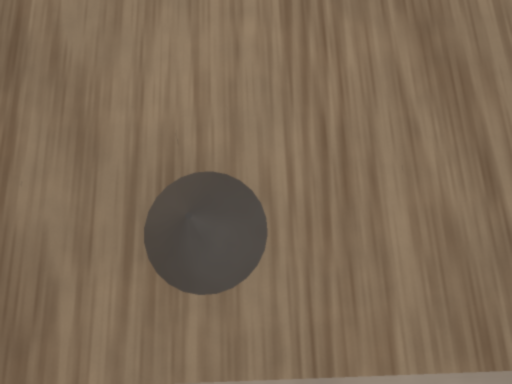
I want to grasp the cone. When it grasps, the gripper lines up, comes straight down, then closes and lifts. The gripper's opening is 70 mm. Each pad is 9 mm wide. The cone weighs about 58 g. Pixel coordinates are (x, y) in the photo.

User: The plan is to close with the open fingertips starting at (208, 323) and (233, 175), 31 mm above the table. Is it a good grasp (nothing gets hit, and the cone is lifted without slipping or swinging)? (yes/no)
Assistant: no
